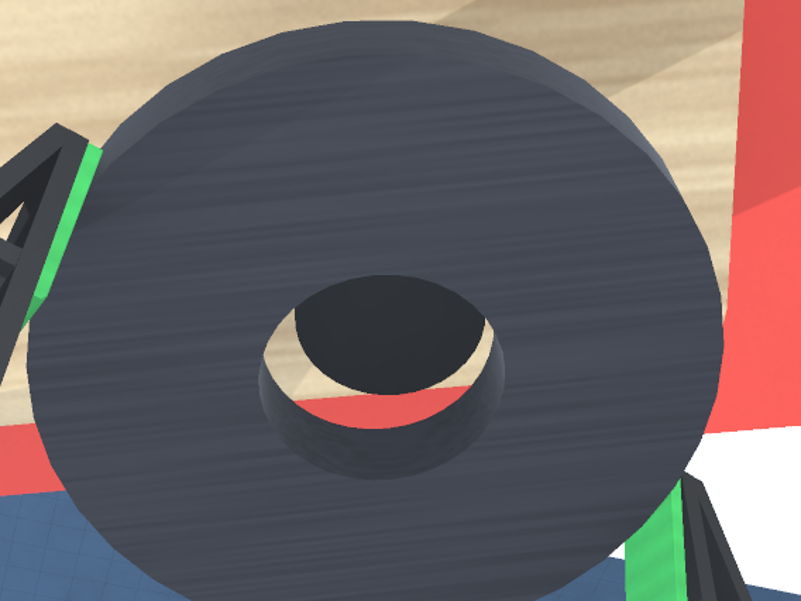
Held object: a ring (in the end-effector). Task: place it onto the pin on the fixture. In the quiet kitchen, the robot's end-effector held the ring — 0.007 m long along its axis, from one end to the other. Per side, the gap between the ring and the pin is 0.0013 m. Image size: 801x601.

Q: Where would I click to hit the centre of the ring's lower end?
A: (377, 333)
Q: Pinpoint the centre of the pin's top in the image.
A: (390, 318)
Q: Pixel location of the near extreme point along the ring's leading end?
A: (359, 19)
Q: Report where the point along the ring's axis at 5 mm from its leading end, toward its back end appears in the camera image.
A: (381, 369)
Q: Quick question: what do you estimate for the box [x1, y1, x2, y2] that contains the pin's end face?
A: [294, 236, 485, 395]
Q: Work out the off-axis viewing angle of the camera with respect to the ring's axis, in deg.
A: 32.1
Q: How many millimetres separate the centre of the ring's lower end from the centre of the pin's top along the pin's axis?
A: 5.3 mm
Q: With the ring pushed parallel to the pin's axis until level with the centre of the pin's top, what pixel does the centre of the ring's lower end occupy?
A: (376, 296)
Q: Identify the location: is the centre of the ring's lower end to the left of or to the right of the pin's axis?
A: Left
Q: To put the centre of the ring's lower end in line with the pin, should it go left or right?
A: Right
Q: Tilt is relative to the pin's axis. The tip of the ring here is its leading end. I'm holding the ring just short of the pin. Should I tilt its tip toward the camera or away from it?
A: Toward the camera.
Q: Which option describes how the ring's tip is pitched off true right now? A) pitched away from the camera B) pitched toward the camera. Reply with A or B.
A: A
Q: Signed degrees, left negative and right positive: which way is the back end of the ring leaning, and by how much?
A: +1.6°
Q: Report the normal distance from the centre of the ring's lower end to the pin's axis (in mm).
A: 2.4
